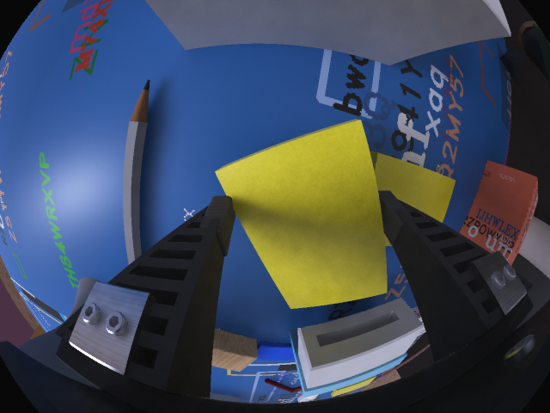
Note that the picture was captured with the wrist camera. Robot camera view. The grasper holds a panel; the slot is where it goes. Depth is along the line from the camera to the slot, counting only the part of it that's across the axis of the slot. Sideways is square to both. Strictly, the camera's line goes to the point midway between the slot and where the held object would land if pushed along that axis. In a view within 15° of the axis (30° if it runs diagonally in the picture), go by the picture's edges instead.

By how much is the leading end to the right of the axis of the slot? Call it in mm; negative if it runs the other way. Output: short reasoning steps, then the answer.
Leading end at (337, 297), slot at (360, 328)
Gap along the axis ≈ 20.4 mm
Pushed straight in, it lands at (333, 321)
Its miss has a component of 28.5 px to the left
Scale that way ≈ 1.75 px/mm
Offset = 28.5 / 1.75 = 16.3 mm
=> -16.3
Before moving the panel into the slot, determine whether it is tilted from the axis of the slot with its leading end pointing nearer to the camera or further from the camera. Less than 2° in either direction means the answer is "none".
further
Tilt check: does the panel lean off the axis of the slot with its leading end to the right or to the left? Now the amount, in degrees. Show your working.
Leading end at (337, 297)
50 mm back along its center line: (309, 213)
If it were straight, that would be at (348, 202)
The difference has a component of 34.1 px to the left
At about 2.73 px/mm, that's 34.1 / 2.73 = 12.5 mm
Its tail end leans asin(12.5 / 50) = 14° that way, so its leading end points to the right
=> right, 14°
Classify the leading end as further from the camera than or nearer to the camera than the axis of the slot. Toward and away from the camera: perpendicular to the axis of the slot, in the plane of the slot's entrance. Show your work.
Leading end at (337, 297), slot at (360, 328)
Gap along the axis ≈ 20.4 mm
Pushed straight in, it lands at (333, 321)
Its miss has a component of 1.9 px further from the camera
Scale that way ≈ 1.43 px/mm
Offset = 1.9 / 1.43 = 1.3 mm
=> further
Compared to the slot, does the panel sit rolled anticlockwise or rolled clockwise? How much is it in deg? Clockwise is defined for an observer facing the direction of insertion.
clockwise, 20°
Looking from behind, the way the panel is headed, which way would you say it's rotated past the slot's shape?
Clockwise.
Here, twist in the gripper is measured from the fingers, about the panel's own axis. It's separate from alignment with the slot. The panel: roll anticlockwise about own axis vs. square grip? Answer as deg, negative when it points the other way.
-13
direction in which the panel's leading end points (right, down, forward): [0.37, 0.85, 0.38]
